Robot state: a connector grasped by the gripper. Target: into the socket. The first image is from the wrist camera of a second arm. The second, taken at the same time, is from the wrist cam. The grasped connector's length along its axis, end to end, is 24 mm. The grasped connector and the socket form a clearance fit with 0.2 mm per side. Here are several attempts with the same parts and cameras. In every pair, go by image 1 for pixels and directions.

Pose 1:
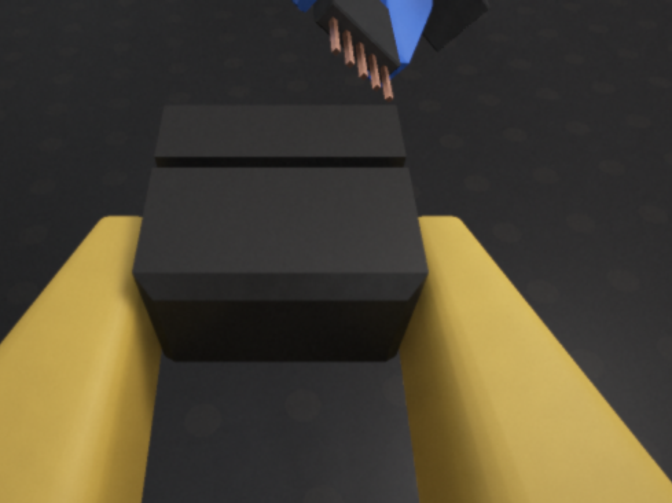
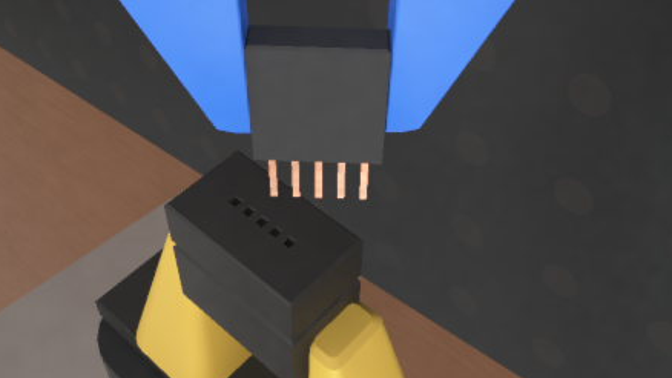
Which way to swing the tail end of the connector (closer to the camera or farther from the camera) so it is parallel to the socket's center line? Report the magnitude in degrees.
0°

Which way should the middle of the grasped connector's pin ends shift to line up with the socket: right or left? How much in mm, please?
left, 11 mm

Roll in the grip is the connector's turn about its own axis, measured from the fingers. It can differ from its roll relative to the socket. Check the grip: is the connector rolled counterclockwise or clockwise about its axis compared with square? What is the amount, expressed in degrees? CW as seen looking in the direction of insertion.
clockwise, 3°

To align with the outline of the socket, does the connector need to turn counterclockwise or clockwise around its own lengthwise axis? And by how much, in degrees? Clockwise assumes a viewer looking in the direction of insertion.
clockwise, 40°

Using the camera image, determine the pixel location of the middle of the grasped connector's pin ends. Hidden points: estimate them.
(363,76)

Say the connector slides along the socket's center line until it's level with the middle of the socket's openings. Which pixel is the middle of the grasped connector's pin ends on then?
(375,153)

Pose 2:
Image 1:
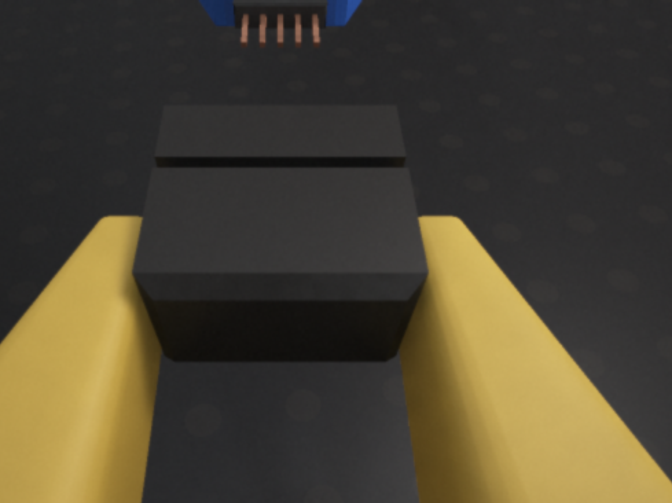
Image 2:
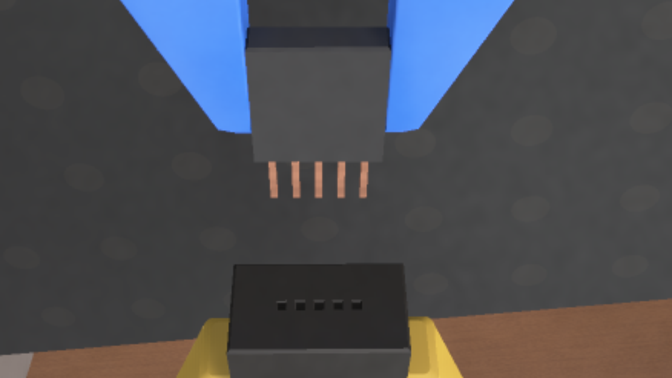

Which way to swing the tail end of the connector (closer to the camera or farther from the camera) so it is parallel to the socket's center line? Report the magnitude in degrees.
0°

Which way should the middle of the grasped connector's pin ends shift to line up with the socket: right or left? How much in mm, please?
0 mm

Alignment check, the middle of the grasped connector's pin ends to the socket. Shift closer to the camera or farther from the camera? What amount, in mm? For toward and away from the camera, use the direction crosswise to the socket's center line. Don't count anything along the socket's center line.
0 mm

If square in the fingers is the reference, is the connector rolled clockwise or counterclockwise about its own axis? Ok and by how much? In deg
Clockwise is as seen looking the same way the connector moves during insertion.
0°

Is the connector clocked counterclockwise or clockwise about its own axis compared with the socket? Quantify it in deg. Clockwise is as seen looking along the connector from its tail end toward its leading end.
0°

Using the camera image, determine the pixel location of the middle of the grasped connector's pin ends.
(280,44)

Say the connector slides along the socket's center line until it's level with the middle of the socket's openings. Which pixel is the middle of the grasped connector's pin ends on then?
(280,157)
